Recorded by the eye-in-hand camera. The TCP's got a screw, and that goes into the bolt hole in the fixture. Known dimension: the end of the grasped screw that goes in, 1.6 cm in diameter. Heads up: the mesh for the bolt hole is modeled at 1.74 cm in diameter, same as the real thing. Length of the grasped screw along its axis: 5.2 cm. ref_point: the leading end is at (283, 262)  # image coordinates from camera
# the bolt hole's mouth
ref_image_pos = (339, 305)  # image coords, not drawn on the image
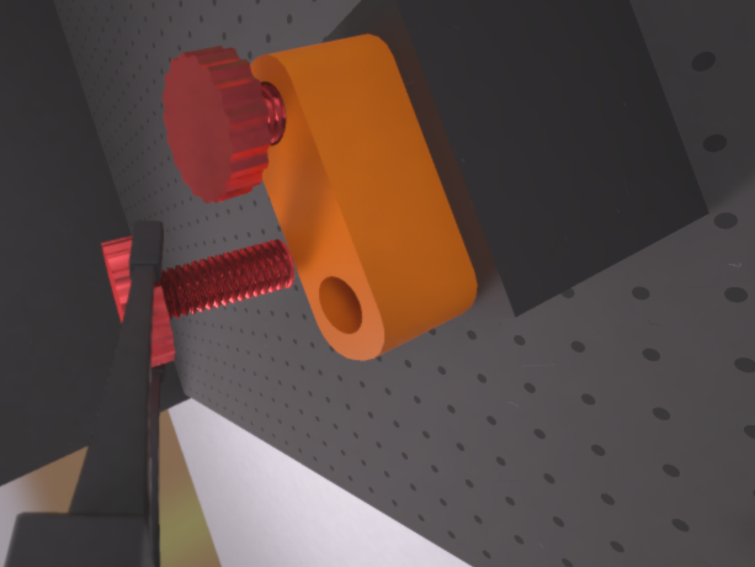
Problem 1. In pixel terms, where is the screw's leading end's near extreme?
(291, 257)
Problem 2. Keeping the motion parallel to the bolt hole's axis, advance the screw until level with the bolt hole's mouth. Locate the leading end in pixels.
(290, 260)
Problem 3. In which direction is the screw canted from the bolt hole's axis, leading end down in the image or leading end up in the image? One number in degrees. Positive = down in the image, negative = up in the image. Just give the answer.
+6
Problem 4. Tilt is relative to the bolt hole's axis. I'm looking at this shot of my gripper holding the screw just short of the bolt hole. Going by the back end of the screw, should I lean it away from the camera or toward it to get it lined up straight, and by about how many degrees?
Toward the camera, 9°
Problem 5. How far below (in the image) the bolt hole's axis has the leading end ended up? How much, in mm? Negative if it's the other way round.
-17.9
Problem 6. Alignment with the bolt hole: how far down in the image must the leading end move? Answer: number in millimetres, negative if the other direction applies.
+17.9
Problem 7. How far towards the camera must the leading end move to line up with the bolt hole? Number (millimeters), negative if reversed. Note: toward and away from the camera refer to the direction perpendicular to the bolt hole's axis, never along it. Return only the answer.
+13.8
